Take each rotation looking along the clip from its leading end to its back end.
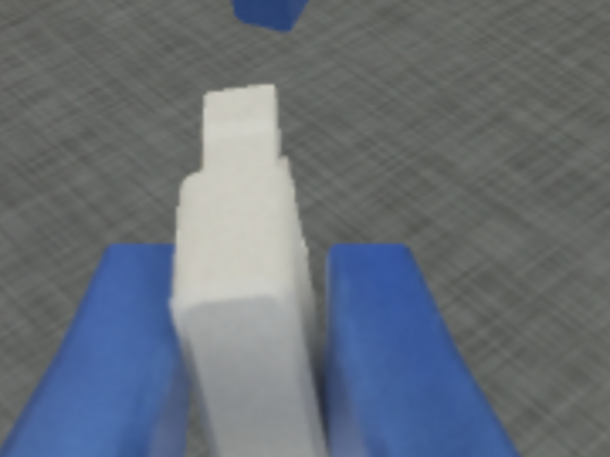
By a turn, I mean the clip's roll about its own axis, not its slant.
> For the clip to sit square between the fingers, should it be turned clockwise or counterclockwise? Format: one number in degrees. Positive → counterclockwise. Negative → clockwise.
10

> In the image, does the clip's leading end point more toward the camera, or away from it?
away

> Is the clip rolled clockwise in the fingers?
yes
